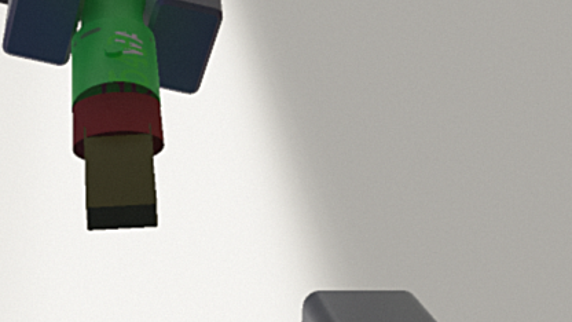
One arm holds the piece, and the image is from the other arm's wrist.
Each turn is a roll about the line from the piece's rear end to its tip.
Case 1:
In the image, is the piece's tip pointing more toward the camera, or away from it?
Toward

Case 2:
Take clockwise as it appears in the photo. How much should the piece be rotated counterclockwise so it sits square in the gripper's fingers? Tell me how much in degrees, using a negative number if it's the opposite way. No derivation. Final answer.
-17
